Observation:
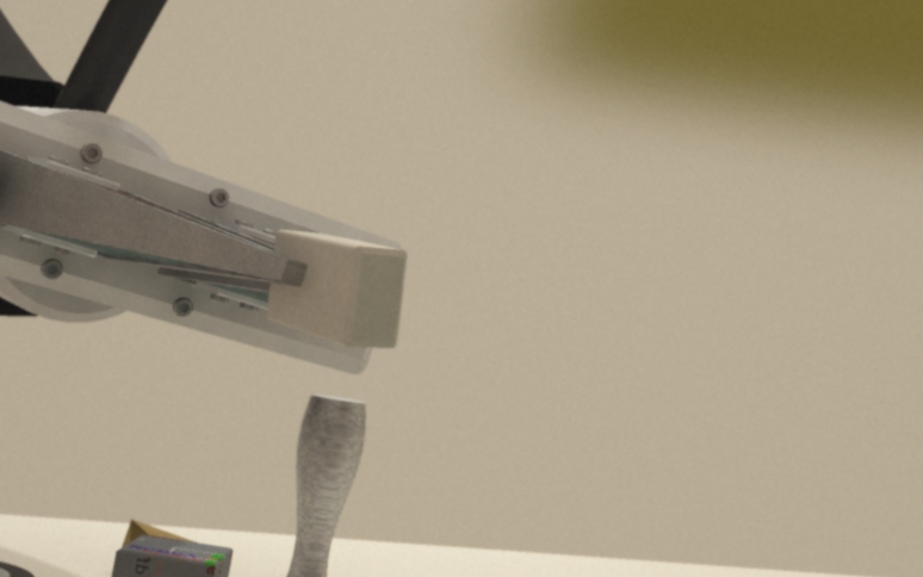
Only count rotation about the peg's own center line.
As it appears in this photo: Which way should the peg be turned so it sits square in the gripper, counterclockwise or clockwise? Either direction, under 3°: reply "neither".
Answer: clockwise
